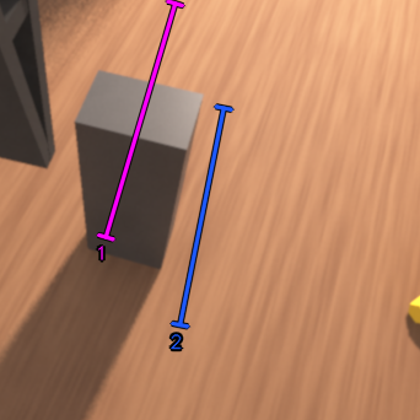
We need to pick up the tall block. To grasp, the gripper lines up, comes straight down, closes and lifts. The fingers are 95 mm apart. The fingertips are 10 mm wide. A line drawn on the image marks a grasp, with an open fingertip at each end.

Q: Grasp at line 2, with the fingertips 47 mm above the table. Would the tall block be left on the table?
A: Yes
